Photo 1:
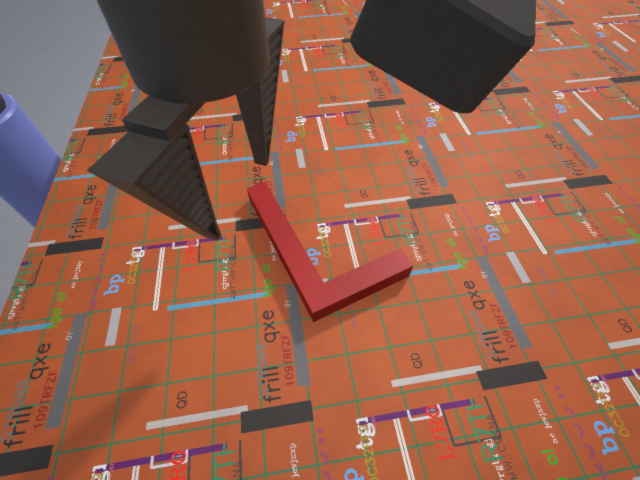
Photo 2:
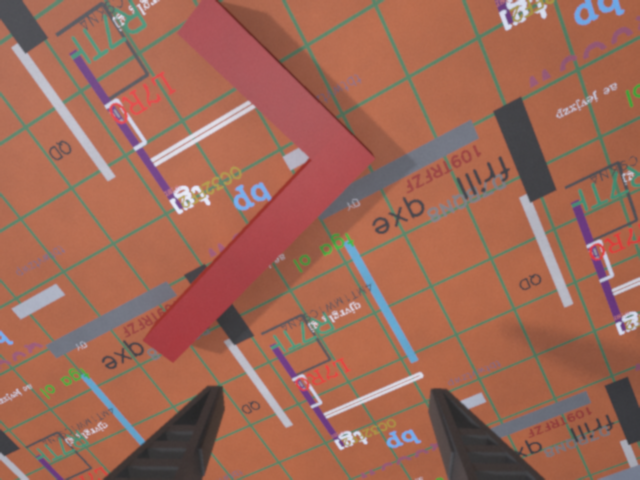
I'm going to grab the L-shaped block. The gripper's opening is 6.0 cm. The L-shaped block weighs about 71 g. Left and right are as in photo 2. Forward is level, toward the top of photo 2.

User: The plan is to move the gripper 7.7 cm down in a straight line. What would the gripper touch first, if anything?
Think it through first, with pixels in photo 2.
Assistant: Path of the gripper's tip: [326, 398] to [326, 283]
Height above the table: 10.7 cm to 3.0 cm
Nothing is in the way.
Answer: Nothing
